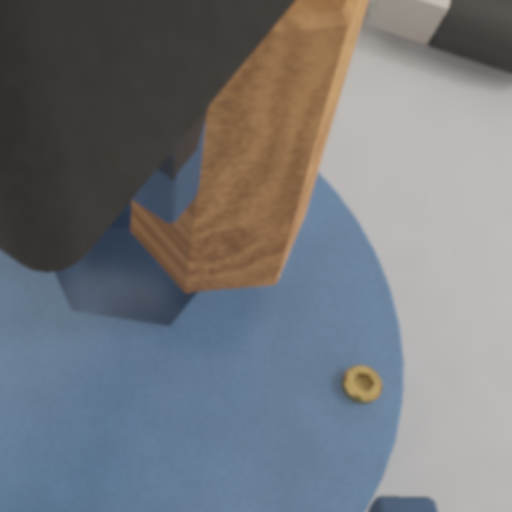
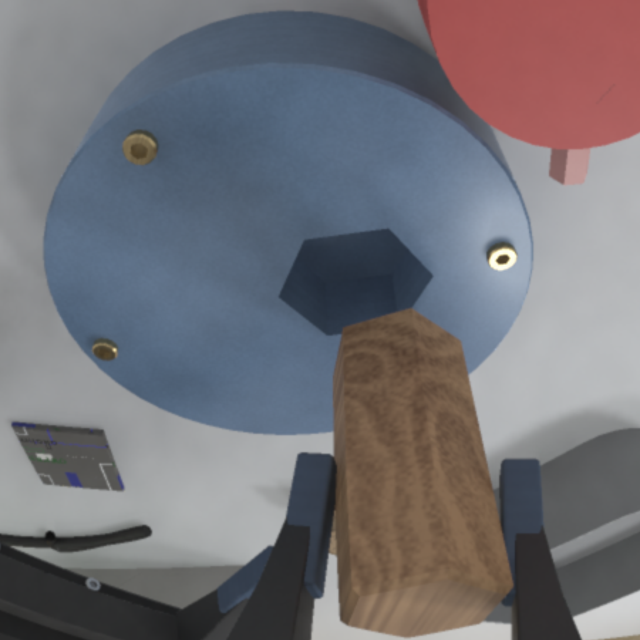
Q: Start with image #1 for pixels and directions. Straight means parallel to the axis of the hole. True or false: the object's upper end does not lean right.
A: true
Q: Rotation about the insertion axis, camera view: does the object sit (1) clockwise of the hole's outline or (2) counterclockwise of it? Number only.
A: 2
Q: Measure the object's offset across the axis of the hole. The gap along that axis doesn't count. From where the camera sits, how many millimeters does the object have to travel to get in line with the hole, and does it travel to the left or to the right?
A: 14 mm, to the left
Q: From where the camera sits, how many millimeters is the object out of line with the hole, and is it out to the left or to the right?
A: 14 mm, to the right
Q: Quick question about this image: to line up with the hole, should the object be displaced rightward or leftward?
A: It should be displaced leftward.
